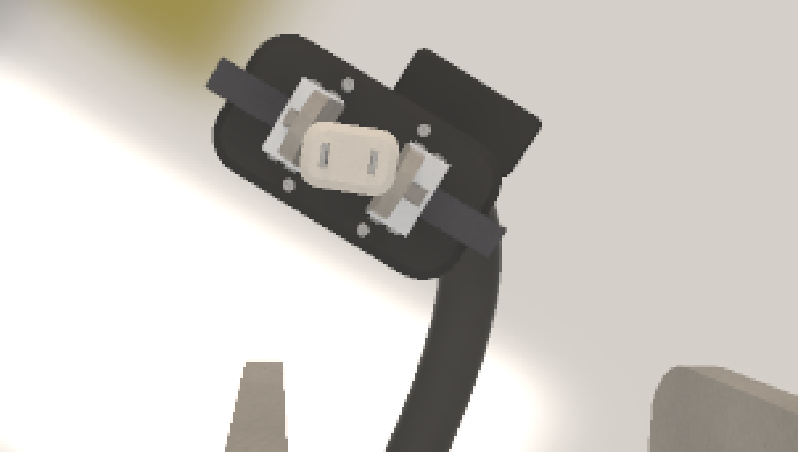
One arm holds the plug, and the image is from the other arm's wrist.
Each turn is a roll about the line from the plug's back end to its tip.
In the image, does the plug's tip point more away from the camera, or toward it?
Toward
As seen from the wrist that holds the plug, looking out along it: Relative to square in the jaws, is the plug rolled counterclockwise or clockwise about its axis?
Clockwise
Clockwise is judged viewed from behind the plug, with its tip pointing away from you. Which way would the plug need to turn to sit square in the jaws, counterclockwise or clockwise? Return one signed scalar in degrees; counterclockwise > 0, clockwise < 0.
22.4
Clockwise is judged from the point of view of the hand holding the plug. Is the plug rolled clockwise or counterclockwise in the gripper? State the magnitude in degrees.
Clockwise, 22.4 deg
